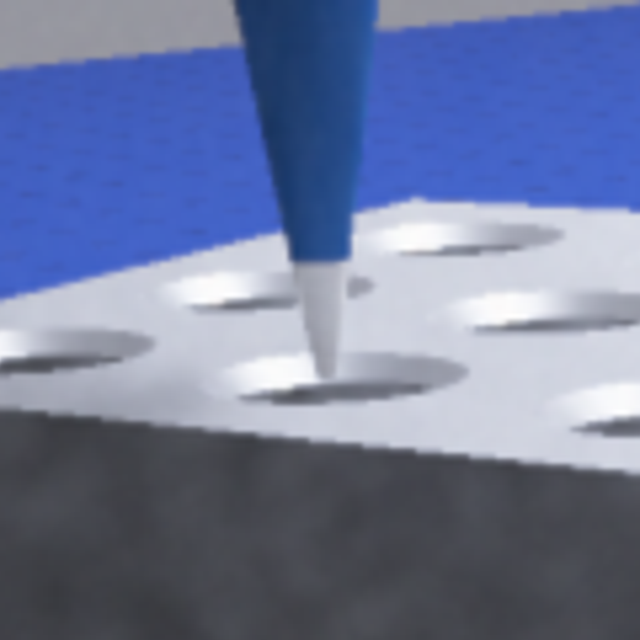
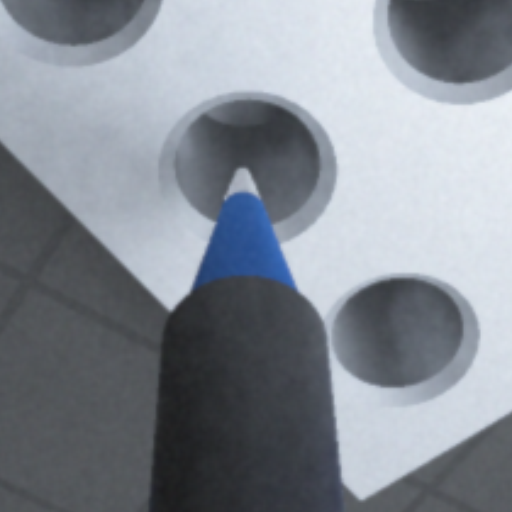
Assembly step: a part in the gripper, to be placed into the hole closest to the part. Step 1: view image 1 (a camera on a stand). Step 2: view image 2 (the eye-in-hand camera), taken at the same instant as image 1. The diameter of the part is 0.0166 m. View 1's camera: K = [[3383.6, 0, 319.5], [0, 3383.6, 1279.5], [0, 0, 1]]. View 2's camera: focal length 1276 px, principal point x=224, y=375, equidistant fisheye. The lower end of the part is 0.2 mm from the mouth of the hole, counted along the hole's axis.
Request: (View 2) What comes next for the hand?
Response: Move the part 0.7 mm right. Then slide it straight in.
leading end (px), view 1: x=326, y=376
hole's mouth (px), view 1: x=334, y=377
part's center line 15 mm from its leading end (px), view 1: x=316, y=187
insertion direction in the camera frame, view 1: [0.05, 0.90, 0.43]
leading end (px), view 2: x=242, y=173
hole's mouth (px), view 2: x=247, y=173
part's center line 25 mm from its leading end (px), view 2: x=243, y=280
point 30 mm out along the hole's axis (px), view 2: x=252, y=303
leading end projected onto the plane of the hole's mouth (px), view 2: x=242, y=173
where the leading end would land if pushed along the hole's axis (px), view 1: x=326, y=378

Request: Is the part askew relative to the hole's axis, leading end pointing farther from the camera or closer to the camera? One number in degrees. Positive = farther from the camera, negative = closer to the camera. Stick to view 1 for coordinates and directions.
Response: 0
